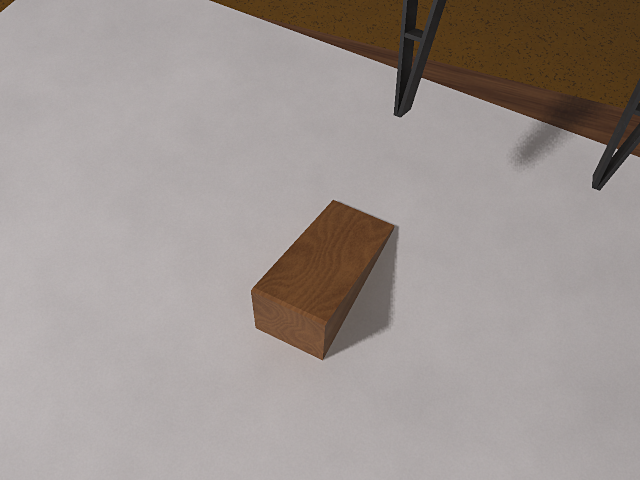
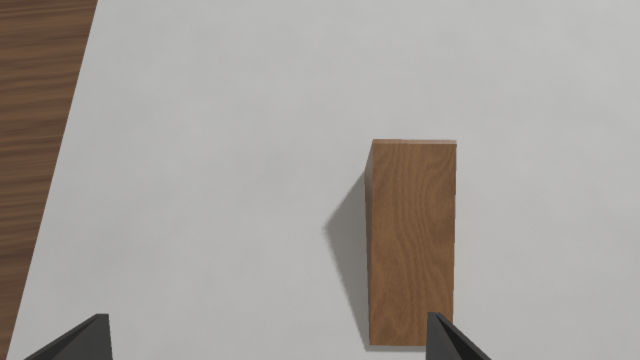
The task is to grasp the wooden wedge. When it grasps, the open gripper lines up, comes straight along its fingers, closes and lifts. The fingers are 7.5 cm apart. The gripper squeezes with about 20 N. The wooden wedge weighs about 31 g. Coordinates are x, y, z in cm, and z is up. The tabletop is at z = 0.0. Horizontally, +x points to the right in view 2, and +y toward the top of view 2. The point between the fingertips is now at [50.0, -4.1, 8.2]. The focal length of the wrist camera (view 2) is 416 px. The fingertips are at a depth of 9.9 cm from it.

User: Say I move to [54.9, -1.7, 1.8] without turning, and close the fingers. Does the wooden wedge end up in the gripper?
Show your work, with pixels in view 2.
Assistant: Open fingertips: [319, 277] and [505, 276]
Their height above the table: 1.8 cm
Way in: clear.
Between the pads: nothing. They close 0.3 cm short of it.
Answer: No.

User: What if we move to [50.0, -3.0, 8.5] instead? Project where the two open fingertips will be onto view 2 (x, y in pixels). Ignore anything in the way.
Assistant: [112, 295] and [425, 294]

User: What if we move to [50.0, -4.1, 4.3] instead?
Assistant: [167, 342] and [397, 341]
